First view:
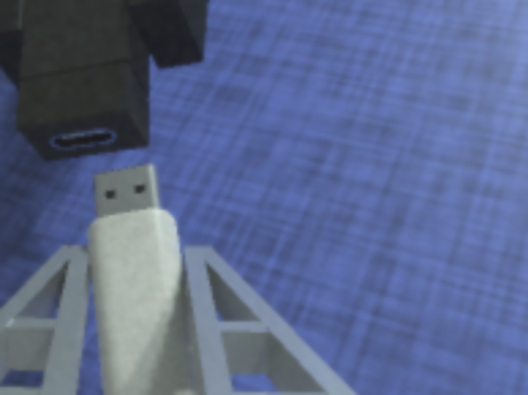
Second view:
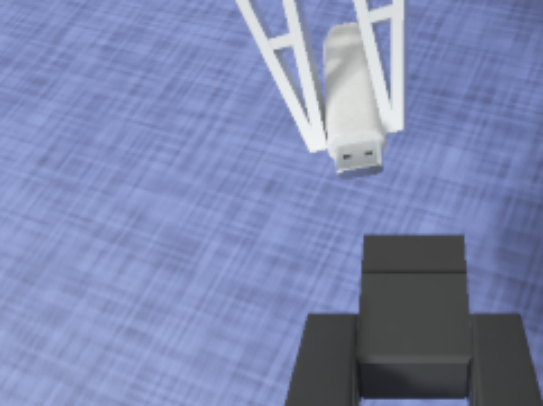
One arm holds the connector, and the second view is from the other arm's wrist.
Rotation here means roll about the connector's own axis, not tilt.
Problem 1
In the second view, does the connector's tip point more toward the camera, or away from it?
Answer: toward
